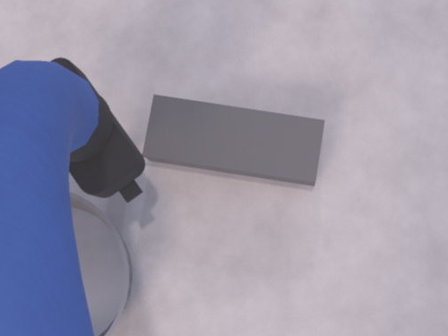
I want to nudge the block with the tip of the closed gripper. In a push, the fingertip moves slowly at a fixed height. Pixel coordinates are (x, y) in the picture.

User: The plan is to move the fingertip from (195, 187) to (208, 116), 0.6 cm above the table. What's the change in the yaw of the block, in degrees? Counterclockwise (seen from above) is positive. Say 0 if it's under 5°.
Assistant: -36
